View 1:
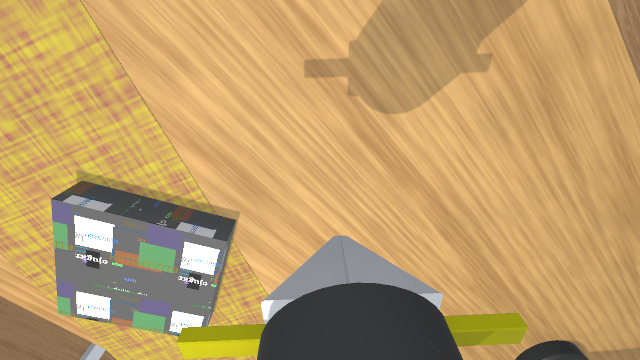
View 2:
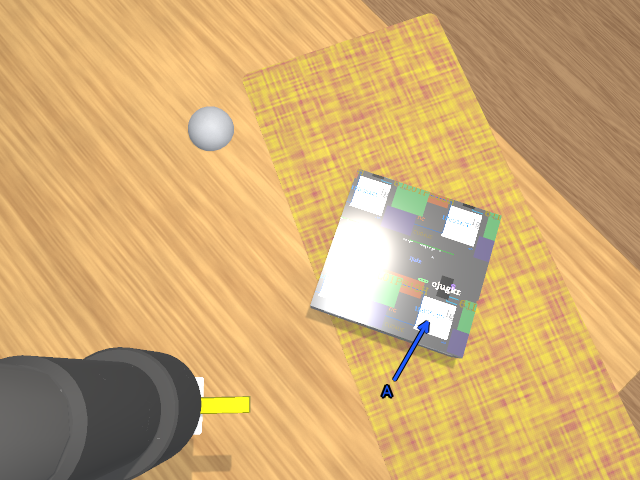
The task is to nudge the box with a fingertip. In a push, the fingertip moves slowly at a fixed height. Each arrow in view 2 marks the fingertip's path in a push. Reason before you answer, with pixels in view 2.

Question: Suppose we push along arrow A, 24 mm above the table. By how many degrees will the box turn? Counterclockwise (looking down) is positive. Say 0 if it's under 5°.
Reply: Center of mass: (404, 262)
Path: (394, 379) to (427, 322)
Looking along the push, its line passes 44 mm right of the center of mass.
Pushing on the right turns it counterclockwise.
Answer: 13
